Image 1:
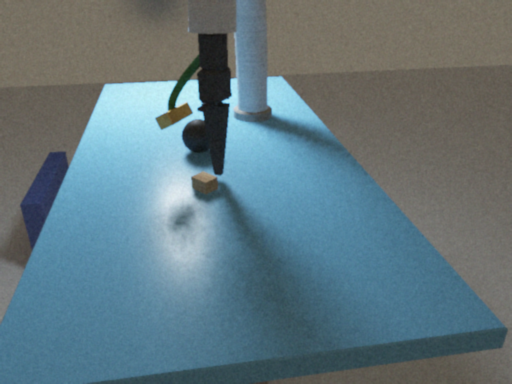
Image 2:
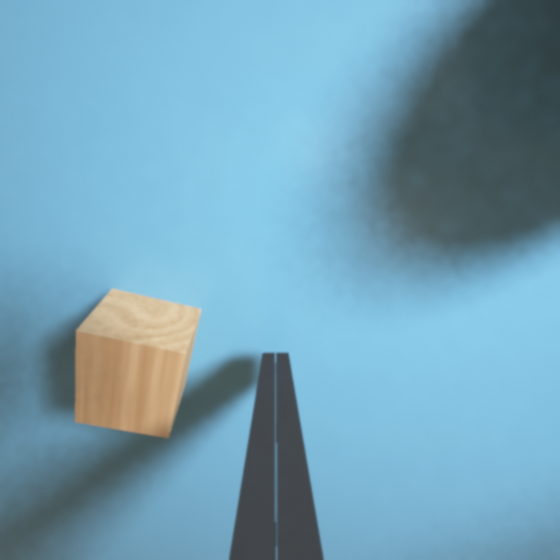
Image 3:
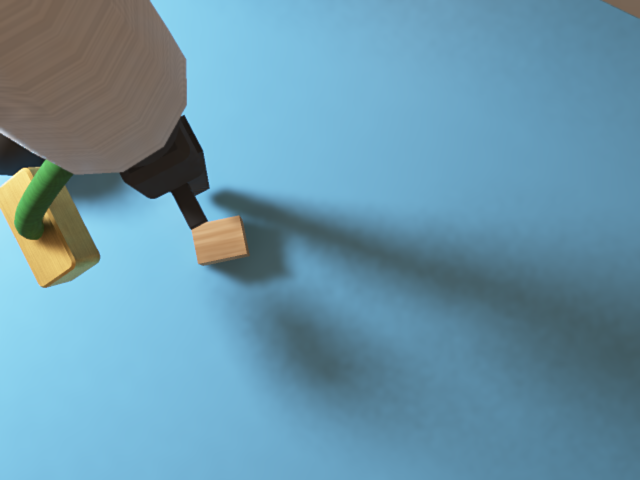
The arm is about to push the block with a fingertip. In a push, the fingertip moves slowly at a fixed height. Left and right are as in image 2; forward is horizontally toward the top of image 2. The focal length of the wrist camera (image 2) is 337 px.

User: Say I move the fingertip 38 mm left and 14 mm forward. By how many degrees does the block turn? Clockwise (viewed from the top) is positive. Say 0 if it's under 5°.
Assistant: -34

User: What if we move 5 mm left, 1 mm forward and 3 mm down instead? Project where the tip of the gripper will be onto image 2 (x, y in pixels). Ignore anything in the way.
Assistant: [258, 357]
